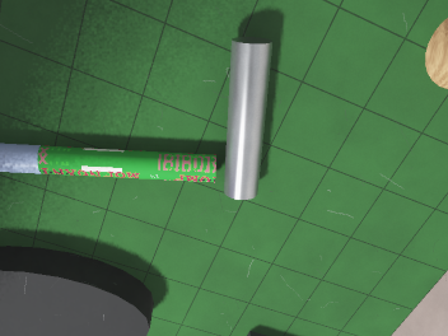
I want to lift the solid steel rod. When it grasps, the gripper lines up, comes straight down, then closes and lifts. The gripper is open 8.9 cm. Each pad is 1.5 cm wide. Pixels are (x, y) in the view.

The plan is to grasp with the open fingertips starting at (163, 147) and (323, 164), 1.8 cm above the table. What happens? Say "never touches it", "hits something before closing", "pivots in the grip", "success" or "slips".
slips
